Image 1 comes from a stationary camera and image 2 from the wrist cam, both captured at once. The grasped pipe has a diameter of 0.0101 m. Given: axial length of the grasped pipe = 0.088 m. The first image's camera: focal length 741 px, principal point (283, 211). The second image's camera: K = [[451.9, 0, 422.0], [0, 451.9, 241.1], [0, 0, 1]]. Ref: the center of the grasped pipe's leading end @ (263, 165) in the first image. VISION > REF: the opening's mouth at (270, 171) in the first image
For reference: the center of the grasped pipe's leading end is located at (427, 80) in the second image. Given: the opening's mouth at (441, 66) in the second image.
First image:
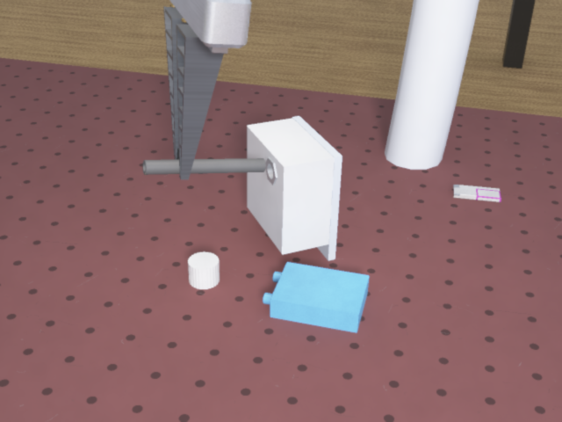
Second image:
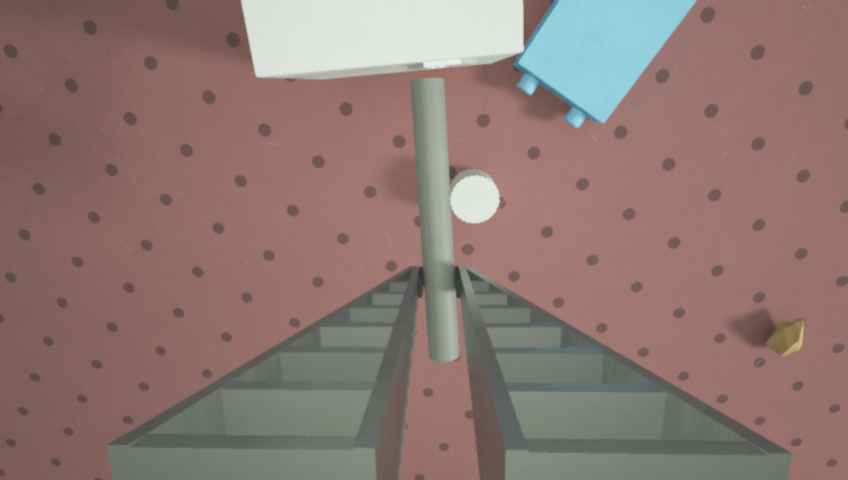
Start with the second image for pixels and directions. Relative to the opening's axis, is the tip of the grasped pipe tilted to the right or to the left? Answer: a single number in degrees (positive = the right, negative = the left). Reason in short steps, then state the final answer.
Tip at (427, 80)
50 mm back along its center line: (437, 244)
If it were straight, that would be at (439, 237)
The difference has a component of 2.2 px to the left
At about 3.05 px/mm, that's 2.2 / 3.05 = 0.7 mm
Its tail end leans asin(0.7 / 50) = 1° that way, so its tip points to the right
=> 1
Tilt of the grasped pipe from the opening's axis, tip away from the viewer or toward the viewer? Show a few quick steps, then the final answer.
If it were straight, the grasped pipe would be seen about 90° from end-on
It's seen about 81° from end-on
Its tail end leans 90 - 81 = 9° toward the viewer, so its tip points away from the viewer
=> away
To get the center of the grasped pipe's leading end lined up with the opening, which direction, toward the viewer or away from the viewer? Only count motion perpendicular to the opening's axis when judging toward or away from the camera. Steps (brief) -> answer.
The second image: tip at (427, 80), opening at (441, 66)
The first image: tip at (263, 165), opening at (270, 171)
Let g be the gap along the axis, d the offset away from the second image's camera, and s the offset to the right in the second image
s ≈ -4.8 mm
In the second image it looks 3.6 mm out along the axis: 1.0 g + 0.03 d = 3.6
In the first image it looks -5.3 mm across the axis (down is positive): 0.87 d + 0.5 s = -5.3
Solving: g = 3.7 mm, d = -3.3 mm
=> away
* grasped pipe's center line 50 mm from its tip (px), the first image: (197, 166)
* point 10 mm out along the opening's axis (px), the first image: (257, 173)
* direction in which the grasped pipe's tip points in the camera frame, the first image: [0.91, -0.04, 0.41]
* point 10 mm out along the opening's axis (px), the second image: (444, 100)
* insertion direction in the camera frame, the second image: [-0.09, -0.94, -0.33]
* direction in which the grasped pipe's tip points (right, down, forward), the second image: [-0.07, -0.98, -0.18]
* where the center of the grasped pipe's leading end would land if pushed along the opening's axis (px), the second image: (425, 67)
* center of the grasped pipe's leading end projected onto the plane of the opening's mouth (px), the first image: (267, 164)
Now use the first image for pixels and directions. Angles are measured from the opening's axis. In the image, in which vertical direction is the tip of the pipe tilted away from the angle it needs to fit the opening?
Down
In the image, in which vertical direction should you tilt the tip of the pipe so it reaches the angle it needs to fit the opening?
Up
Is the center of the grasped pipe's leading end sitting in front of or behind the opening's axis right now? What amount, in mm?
behind, 2.5 mm
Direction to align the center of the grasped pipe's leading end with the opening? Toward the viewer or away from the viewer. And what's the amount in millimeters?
toward, 2.5 mm
